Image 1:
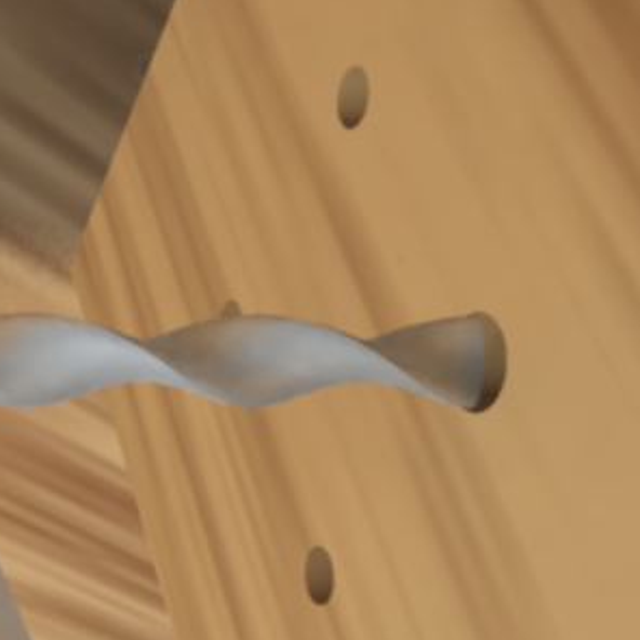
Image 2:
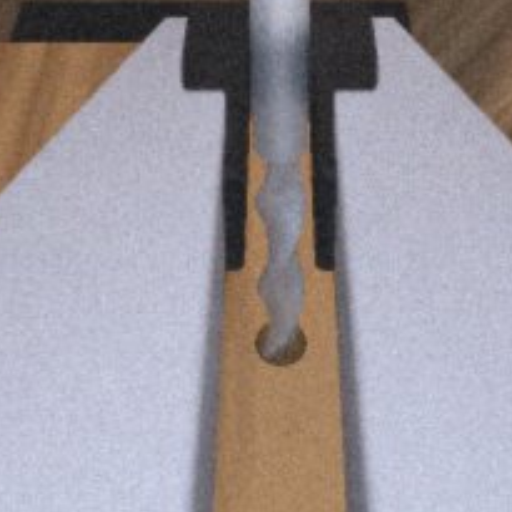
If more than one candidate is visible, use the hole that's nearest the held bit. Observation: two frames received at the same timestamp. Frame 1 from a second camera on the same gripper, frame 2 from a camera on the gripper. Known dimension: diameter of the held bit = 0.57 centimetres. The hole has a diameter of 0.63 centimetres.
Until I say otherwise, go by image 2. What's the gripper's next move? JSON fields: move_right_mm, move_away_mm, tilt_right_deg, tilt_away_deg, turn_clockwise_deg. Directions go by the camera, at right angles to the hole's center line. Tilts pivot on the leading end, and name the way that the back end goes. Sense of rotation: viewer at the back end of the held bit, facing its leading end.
{"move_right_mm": 0.1, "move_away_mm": -0.1, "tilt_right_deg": 0, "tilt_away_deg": 0, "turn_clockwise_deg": 0}
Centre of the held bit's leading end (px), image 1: (472, 362)
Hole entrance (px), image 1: (476, 362)
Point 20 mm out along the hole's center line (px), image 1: (165, 361)
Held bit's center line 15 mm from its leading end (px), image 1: (241, 361)
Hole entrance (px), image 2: (280, 342)
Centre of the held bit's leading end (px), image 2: (280, 340)
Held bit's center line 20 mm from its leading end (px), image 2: (279, 230)
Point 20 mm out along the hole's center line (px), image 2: (281, 232)
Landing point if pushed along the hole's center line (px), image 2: (280, 341)
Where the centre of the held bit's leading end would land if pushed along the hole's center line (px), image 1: (474, 362)
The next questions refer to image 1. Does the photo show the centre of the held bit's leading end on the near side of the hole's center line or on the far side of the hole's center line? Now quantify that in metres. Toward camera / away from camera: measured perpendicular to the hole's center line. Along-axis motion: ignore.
0.0002 m to the far side
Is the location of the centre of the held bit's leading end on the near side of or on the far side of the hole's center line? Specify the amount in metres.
0.0002 m to the far side
